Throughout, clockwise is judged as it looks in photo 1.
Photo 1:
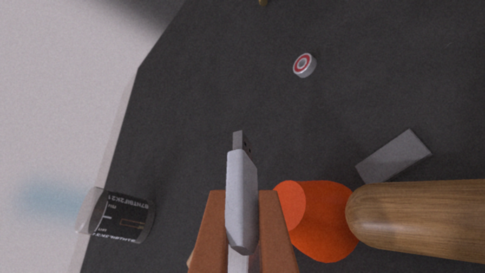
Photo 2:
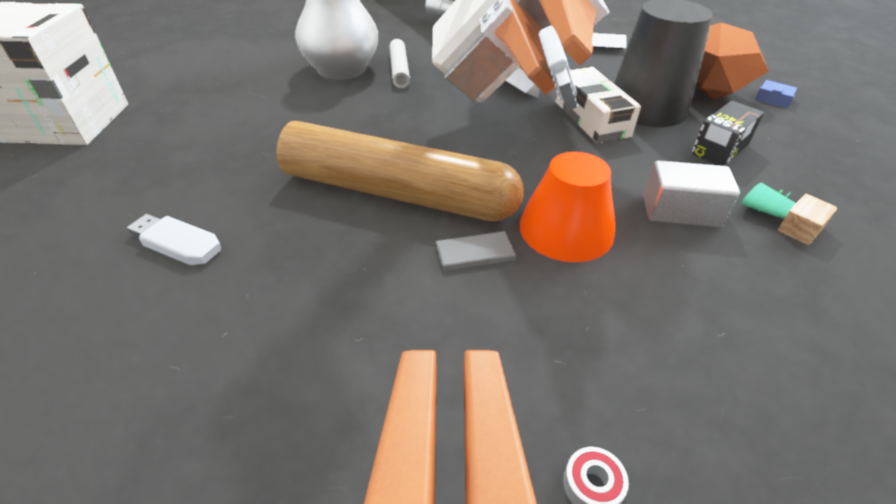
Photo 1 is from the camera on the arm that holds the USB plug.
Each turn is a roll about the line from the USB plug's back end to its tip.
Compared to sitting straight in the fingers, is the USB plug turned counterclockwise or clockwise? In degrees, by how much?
23 degrees counterclockwise

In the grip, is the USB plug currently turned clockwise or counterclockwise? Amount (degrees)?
23 degrees counterclockwise

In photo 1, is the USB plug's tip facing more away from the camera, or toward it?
away
